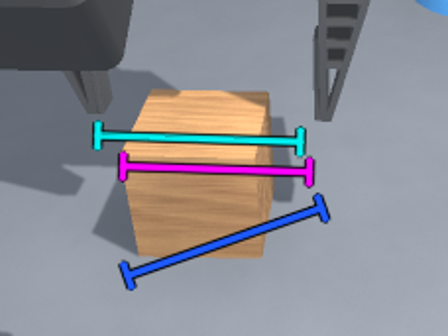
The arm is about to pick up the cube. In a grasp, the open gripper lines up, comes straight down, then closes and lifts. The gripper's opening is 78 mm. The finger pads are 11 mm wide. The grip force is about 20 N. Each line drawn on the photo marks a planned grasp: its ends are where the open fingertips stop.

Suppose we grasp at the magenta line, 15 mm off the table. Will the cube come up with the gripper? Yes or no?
Yes
